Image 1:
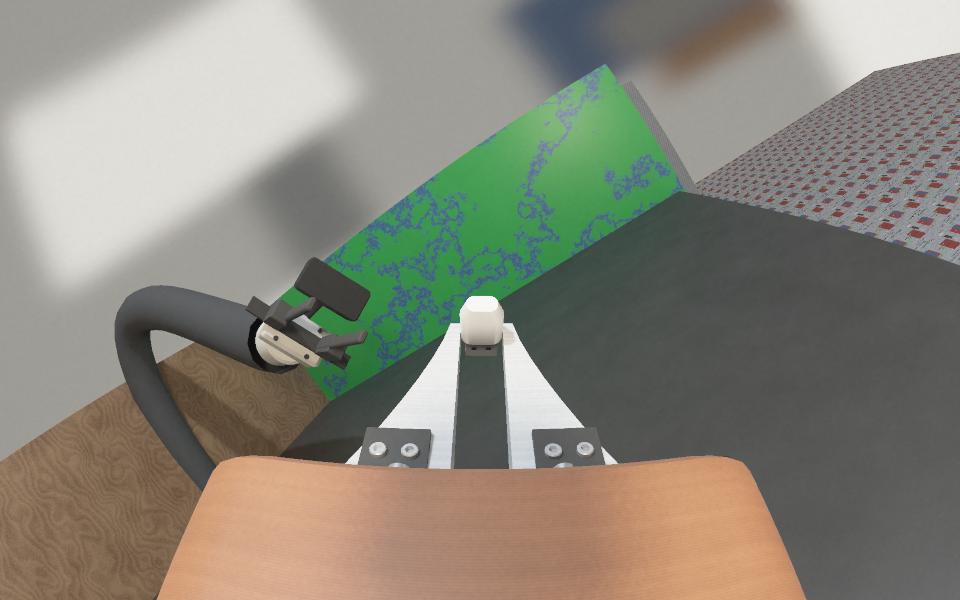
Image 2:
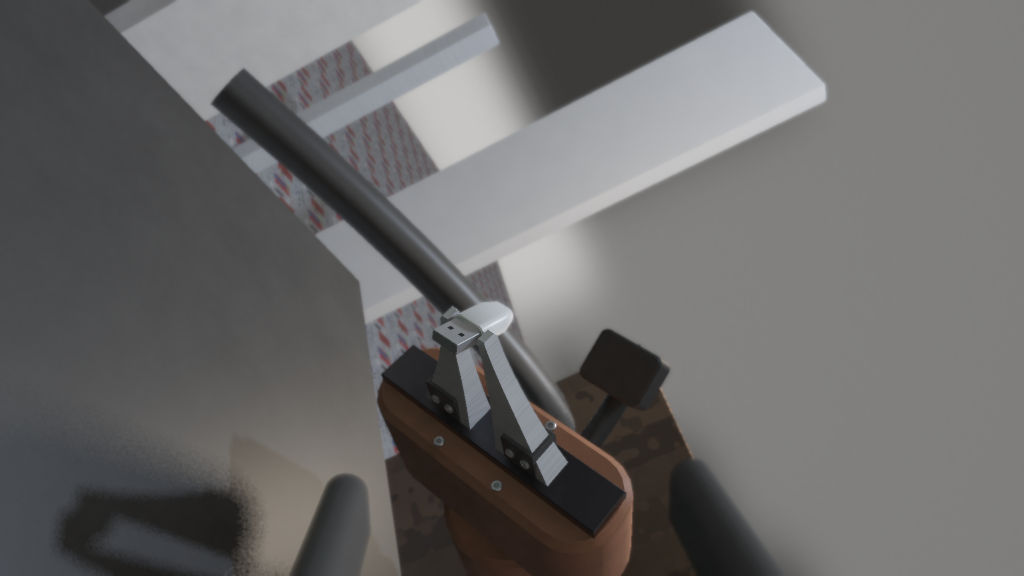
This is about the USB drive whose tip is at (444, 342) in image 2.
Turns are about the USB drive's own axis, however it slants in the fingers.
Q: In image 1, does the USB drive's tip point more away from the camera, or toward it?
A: away
